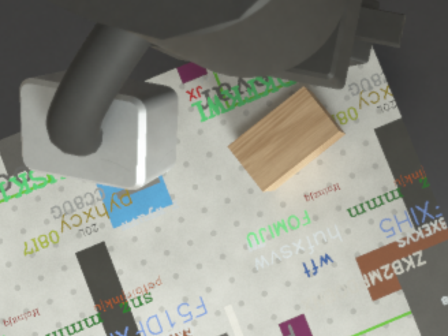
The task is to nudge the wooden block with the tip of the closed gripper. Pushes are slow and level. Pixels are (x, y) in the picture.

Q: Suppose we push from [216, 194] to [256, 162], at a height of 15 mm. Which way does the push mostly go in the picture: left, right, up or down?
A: right

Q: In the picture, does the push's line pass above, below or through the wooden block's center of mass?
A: Through it

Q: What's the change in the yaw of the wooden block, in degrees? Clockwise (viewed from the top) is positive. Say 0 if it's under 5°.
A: 0
